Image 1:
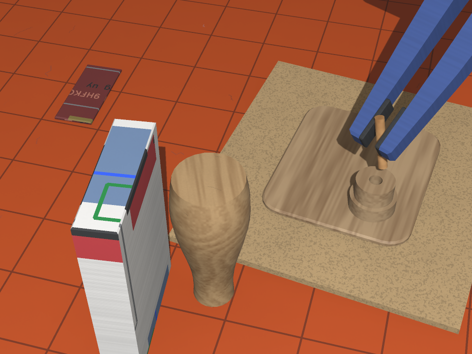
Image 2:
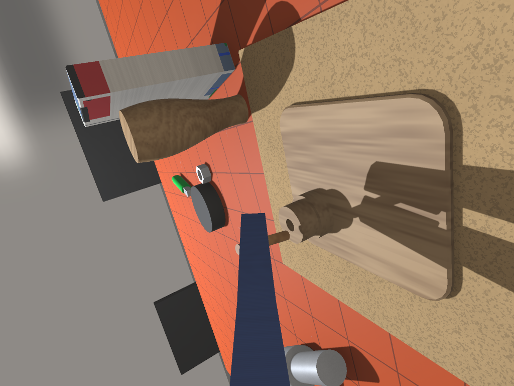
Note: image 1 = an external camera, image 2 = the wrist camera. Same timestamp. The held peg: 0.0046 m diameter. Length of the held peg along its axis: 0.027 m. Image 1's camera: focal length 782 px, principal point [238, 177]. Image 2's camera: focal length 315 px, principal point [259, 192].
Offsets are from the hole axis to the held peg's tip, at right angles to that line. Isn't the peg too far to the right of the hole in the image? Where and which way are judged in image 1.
Yes

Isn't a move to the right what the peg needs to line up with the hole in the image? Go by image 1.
No

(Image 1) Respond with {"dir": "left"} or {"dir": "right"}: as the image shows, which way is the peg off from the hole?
{"dir": "right"}

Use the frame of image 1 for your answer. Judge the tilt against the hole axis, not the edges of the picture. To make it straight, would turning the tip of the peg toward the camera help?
No

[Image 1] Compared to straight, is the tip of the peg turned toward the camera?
Yes

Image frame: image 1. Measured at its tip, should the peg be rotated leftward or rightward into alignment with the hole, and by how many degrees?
Leftward, 11°

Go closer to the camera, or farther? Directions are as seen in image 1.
Closer.

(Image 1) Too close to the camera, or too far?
Too far.
